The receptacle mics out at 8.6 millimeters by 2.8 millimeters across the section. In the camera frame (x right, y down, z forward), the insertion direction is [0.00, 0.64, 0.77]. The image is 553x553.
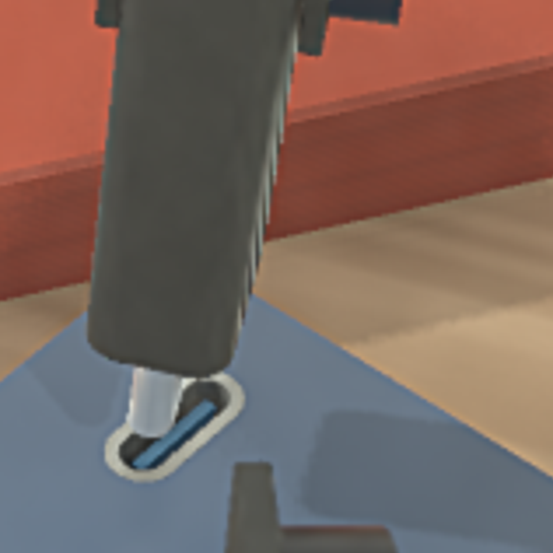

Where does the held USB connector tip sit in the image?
[161, 384]
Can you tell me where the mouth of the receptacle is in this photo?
[174, 425]
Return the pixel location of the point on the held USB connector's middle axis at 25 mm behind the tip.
[209, 44]
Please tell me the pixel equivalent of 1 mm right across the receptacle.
17.6
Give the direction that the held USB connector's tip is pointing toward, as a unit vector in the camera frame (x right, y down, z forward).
[-0.03, 0.62, 0.78]
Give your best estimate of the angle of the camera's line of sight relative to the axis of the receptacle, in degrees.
42.2°
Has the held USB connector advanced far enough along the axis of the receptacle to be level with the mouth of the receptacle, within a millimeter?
no
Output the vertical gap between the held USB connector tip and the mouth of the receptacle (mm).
5 mm
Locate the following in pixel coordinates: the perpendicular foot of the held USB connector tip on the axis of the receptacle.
[180, 371]
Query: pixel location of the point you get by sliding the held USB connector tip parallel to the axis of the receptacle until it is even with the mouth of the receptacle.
[156, 438]
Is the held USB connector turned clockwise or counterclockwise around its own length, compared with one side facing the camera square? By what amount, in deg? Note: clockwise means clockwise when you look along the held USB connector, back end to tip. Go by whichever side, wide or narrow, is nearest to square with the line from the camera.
clockwise, 6.4°
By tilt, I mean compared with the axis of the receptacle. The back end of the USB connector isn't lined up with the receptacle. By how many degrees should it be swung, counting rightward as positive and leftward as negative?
-1.8°
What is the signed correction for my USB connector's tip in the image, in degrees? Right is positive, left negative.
1.8°
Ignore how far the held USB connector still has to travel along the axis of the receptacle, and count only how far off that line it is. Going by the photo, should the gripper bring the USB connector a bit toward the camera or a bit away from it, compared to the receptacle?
A bit away from the camera, 1 mm.
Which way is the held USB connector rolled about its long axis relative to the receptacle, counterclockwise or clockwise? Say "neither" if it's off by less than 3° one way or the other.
counterclockwise
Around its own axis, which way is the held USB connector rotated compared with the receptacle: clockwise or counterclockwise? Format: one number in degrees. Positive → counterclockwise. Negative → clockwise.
27.2
